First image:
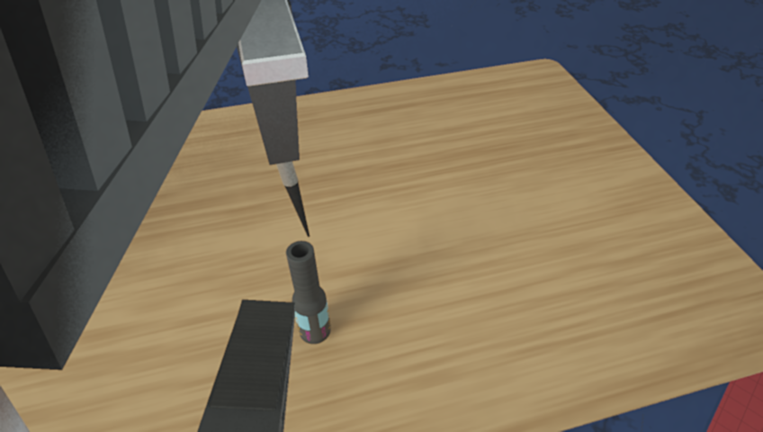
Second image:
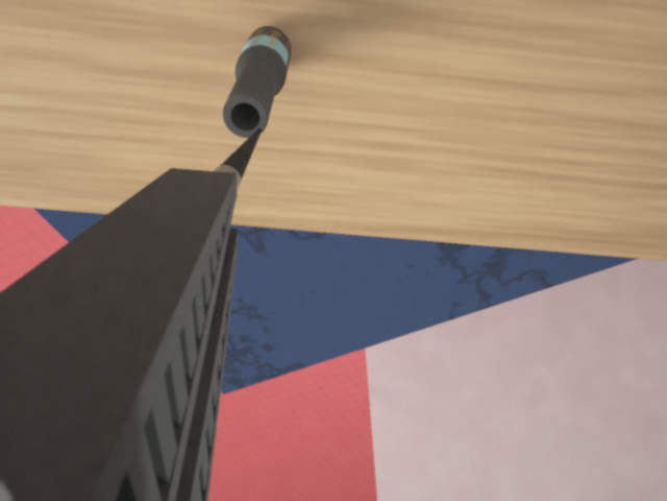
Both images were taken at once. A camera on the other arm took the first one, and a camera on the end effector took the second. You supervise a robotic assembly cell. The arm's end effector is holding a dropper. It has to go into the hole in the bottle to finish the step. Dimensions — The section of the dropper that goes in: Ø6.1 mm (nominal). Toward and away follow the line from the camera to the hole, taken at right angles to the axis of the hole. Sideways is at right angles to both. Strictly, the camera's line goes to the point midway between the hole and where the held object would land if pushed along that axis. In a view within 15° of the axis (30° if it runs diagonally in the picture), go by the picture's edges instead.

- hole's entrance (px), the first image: (299, 250)
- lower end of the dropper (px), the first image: (308, 236)
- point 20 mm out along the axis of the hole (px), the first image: (294, 222)
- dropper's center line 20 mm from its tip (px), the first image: (298, 205)
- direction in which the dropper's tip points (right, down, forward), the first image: [0.13, 0.71, 0.69]
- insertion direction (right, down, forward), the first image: [0.00, 0.69, 0.73]
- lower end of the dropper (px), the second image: (259, 130)
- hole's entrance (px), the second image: (245, 117)
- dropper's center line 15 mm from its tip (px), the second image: (246, 148)
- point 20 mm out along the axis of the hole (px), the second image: (234, 146)
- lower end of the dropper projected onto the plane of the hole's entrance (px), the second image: (263, 118)
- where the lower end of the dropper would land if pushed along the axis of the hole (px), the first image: (310, 248)
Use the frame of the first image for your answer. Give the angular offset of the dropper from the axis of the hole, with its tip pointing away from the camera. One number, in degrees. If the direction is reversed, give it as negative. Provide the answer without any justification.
-4
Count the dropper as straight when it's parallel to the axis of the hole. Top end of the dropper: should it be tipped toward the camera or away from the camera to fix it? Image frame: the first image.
toward
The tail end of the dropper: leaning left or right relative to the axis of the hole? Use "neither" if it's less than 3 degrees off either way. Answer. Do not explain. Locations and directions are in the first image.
left
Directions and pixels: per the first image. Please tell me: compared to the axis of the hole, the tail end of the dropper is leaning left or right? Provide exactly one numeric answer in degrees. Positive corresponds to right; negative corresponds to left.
-6
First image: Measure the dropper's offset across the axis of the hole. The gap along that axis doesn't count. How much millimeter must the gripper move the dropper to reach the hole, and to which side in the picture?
5.3 mm to the left
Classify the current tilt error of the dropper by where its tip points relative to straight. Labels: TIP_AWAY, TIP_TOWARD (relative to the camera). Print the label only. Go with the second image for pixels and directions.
TIP_AWAY
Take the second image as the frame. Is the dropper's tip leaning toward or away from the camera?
It's leaning away from the camera.
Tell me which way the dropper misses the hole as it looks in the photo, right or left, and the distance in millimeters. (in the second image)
Right, 5.0 millimeters
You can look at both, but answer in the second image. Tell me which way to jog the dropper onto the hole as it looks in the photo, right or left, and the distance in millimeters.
Left, 5.0 millimeters
